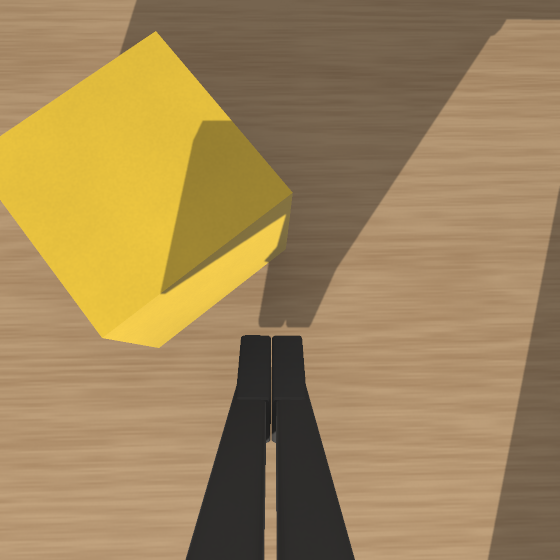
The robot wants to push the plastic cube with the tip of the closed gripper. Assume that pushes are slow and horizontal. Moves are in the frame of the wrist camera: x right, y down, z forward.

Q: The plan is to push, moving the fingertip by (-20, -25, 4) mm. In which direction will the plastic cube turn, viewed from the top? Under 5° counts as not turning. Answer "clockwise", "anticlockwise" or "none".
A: none
